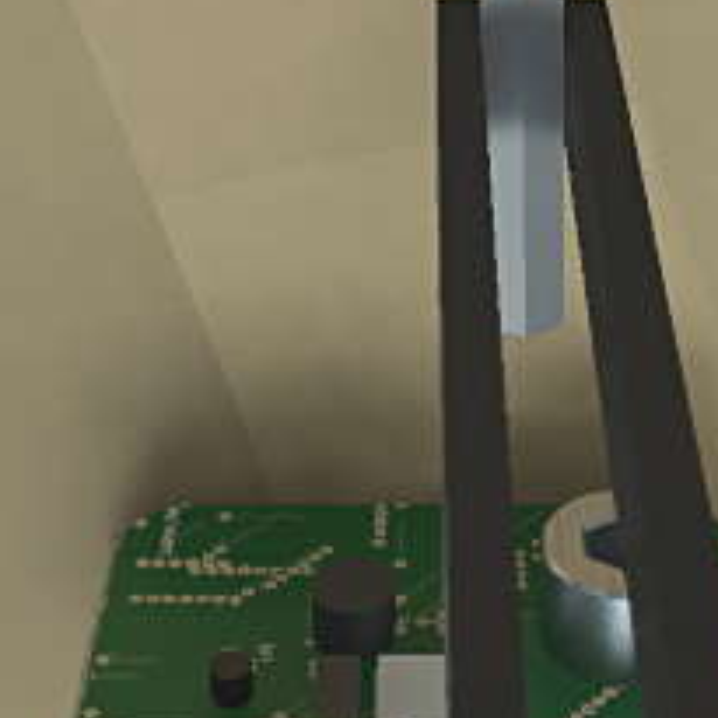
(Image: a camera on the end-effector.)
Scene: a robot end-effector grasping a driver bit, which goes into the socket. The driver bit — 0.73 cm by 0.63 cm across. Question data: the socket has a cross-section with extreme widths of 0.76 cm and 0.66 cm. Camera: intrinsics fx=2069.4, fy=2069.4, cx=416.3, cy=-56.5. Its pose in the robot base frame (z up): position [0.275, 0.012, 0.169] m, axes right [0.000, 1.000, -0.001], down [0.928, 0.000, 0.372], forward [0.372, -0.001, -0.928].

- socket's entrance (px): [625, 540]
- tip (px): [522, 317]
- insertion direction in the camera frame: [0.00, 0.93, 0.37]
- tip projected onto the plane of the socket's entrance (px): [517, 566]
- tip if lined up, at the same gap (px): [636, 294]
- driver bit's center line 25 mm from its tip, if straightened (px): [528, 37]

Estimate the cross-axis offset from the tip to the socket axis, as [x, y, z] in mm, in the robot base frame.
[0.0, 9.6, -3.5]

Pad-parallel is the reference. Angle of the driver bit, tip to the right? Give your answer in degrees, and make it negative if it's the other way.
1

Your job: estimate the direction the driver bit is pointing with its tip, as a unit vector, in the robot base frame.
[1.00, 0.02, -0.02]

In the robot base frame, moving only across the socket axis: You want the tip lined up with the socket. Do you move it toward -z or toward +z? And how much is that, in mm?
-z, 3.5 mm

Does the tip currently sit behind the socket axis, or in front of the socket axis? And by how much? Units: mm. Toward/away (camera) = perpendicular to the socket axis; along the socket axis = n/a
in front, 4.4 mm

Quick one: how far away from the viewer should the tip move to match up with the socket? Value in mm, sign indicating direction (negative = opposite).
4.4

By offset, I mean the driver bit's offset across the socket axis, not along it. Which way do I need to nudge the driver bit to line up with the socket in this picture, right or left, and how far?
Right, 9.2 mm

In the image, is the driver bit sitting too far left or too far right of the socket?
Left

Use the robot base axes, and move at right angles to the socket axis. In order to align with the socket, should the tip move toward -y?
no

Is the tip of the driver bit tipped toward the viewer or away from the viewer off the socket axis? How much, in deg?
away, 1 deg

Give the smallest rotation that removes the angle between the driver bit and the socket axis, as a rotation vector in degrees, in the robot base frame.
[0, -1, -1]
